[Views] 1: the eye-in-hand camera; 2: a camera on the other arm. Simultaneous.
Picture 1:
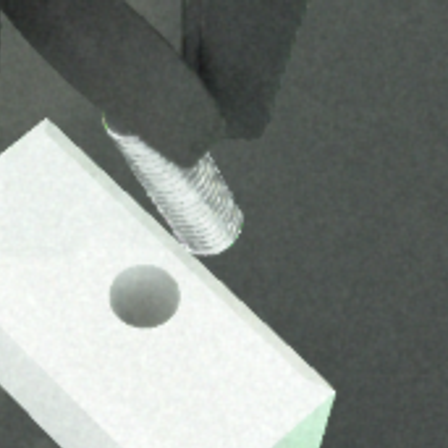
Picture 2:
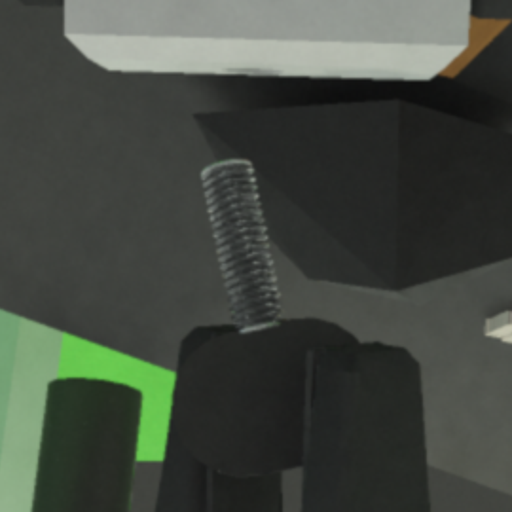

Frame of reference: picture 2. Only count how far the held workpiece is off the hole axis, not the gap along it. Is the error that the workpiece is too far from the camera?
Yes
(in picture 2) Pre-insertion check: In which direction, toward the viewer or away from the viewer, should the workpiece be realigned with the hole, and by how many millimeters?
Toward the viewer, 5.0 mm
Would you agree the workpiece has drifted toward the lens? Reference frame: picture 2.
No
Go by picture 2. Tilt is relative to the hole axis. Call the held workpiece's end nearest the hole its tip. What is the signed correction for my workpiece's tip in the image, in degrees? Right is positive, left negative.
13°
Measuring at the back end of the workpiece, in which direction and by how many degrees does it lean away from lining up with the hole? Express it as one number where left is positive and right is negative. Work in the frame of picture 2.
-13°
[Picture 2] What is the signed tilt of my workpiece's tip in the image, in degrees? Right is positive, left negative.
-13°
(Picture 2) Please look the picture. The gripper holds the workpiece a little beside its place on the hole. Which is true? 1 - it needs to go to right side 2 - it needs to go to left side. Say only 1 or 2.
1
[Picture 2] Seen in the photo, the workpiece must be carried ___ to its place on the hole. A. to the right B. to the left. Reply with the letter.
A
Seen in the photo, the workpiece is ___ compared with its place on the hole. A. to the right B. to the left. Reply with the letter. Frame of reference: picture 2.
B
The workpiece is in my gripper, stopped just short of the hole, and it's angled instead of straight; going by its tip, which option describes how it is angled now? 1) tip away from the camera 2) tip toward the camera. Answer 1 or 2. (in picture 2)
1
